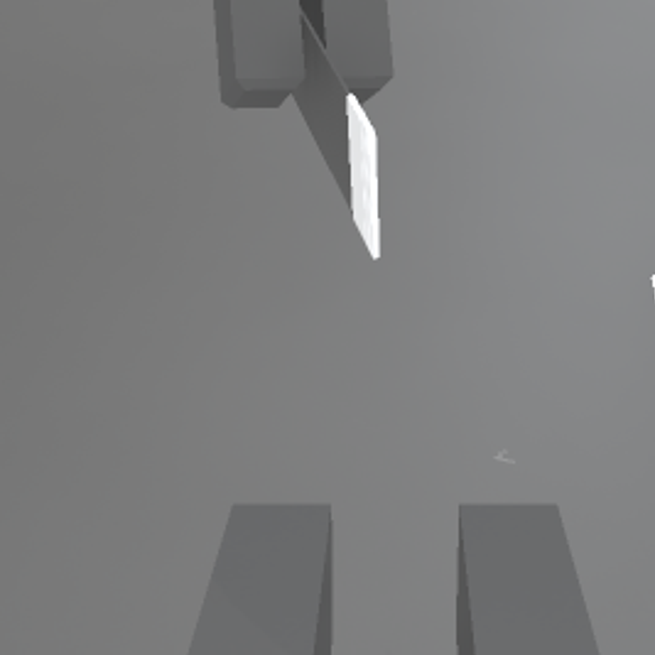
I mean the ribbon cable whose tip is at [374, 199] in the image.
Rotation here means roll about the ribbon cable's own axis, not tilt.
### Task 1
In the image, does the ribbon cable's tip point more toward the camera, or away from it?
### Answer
Toward
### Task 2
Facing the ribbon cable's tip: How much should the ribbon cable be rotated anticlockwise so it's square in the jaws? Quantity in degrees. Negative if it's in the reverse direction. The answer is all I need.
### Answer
-10
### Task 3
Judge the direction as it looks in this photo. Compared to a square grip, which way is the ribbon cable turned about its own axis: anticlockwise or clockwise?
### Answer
Anticlockwise
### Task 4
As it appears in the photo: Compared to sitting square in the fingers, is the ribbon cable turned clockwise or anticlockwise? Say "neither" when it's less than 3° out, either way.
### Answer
Anticlockwise
